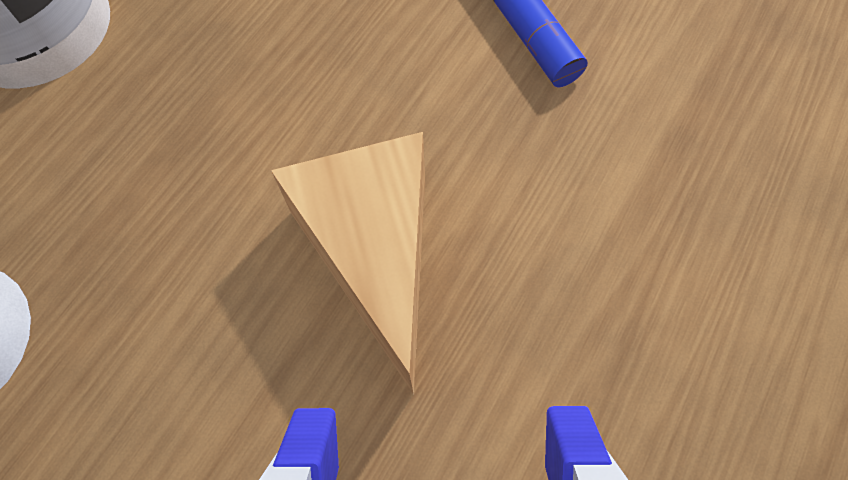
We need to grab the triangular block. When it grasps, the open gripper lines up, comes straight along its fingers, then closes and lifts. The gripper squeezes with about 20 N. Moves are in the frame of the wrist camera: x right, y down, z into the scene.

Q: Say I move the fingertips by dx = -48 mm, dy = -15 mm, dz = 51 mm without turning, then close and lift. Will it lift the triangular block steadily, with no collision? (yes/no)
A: no

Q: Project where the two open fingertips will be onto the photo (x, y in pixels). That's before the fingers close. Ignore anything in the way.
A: (213, 348) and (372, 347)

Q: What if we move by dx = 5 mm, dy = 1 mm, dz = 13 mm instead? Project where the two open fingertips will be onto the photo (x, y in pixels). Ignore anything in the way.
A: (360, 429) and (553, 427)
